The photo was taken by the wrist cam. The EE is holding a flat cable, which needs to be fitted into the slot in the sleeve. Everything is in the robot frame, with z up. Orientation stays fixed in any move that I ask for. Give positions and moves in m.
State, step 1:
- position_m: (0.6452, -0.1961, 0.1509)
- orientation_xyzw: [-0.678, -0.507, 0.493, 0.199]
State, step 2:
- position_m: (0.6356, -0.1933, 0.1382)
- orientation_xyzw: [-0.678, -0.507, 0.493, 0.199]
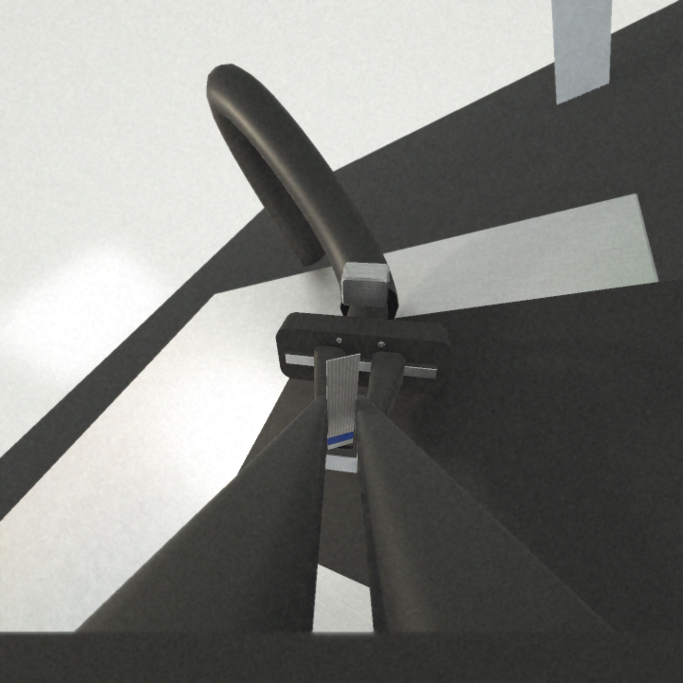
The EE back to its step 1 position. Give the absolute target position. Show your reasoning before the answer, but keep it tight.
Now at (0.6356, -0.1933, 0.1382)
Move by (0.0096, -0.0028, 0.0127)
x: 0.6356 + 0.0096 = 0.6452
y: -0.1933 - 0.0028 = -0.1961
z: 0.1382 + 0.0127 = 0.1509
Answer: (0.6452, -0.1961, 0.1509)
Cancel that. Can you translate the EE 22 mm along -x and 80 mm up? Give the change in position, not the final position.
(-0.0220, 0.0000, 0.0800)
